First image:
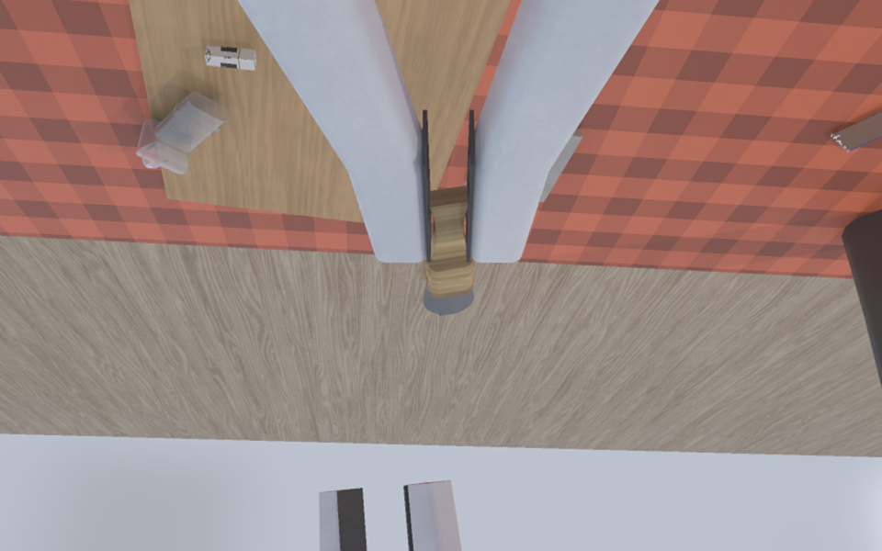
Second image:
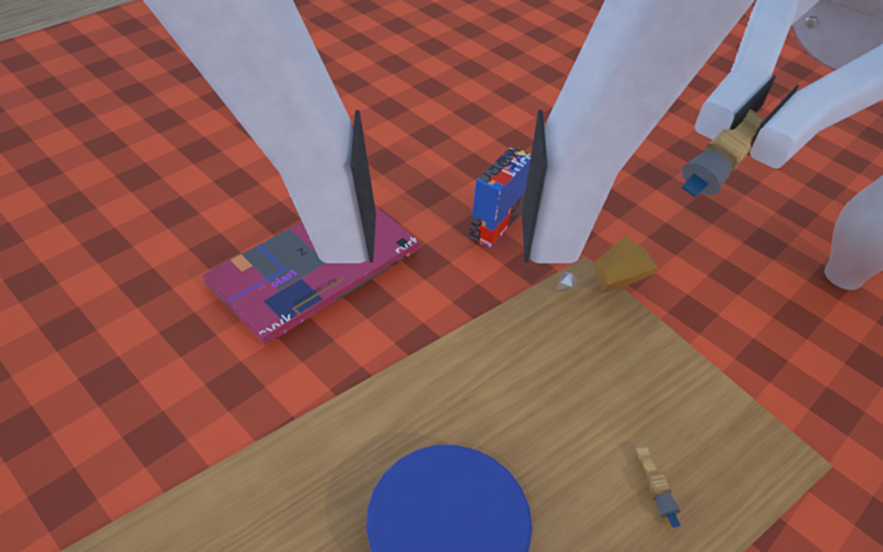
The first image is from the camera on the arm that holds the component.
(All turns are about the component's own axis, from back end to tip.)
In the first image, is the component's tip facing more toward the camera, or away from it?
Away

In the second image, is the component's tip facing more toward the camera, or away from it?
Toward

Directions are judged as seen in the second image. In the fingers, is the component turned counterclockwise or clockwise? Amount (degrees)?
Clockwise, 10 deg

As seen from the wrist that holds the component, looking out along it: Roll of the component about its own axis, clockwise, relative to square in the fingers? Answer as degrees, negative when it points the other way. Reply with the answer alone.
-10
